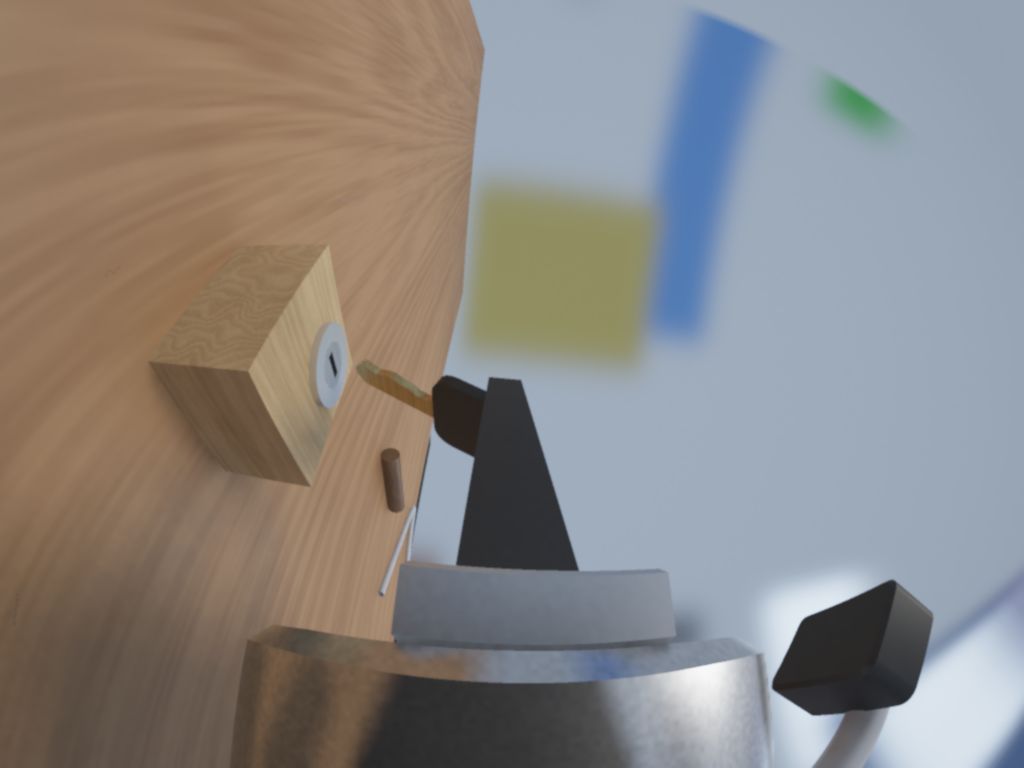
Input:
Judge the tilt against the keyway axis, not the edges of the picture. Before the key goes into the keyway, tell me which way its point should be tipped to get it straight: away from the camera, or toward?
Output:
Toward
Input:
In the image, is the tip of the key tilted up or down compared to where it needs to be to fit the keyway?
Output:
up
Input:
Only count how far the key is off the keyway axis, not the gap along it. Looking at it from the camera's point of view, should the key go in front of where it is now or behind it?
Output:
front
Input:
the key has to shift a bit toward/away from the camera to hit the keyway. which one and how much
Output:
toward, 1.5 mm
